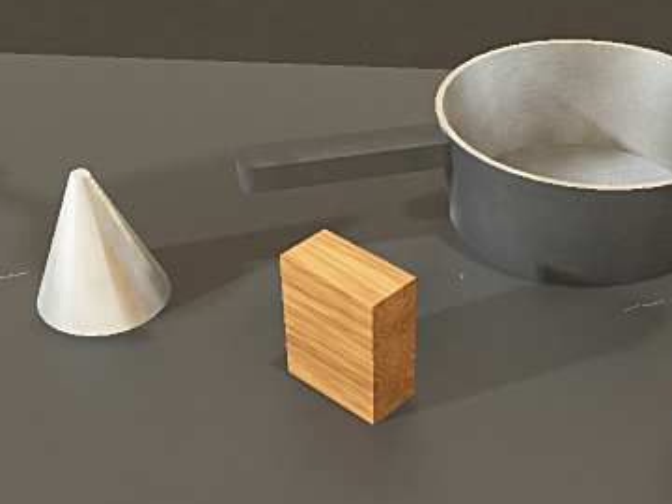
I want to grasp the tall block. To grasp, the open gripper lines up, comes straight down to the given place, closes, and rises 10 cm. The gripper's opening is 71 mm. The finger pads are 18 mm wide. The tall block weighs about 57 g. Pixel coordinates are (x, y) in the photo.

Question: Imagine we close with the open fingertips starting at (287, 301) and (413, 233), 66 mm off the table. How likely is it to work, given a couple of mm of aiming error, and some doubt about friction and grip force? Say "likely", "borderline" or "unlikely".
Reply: borderline
